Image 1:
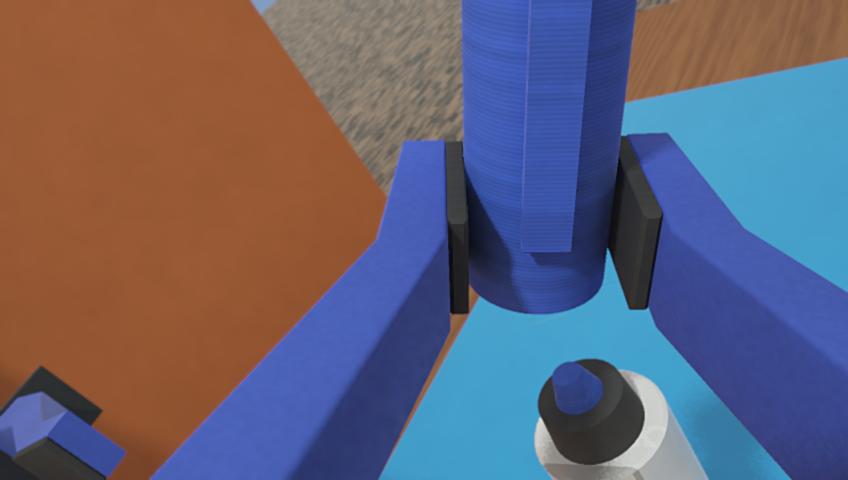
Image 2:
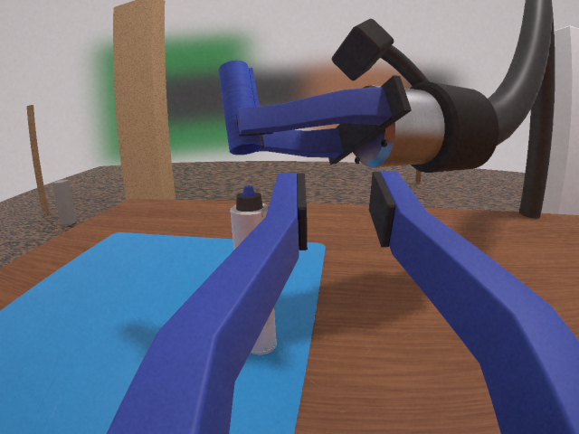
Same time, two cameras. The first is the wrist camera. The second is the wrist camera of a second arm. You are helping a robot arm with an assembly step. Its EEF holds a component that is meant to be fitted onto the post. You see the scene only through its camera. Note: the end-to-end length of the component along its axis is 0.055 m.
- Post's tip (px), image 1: (566, 373)
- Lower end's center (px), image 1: (533, 271)
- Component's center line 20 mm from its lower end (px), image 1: (540, 140)
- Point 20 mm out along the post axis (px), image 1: (509, 283)
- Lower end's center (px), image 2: (245, 149)
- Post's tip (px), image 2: (248, 186)
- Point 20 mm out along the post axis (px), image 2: (246, 151)
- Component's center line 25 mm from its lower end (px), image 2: (239, 110)
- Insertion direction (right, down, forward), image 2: [0.02, 0.94, 0.33]
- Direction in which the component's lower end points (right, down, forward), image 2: [0.19, 0.98, -0.11]
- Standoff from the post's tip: 20.7 mm
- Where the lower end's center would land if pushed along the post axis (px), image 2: (247, 184)
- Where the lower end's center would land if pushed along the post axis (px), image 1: (591, 367)

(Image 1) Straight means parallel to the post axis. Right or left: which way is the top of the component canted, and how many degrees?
Right, 26.3 degrees

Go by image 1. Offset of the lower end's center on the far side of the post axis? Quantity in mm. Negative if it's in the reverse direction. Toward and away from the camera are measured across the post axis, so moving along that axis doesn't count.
-1.7

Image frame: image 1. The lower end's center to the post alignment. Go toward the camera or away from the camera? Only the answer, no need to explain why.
Away

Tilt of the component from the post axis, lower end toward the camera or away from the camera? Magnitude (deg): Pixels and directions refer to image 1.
6.8° away

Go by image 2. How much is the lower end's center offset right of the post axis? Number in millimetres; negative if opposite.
-0.2
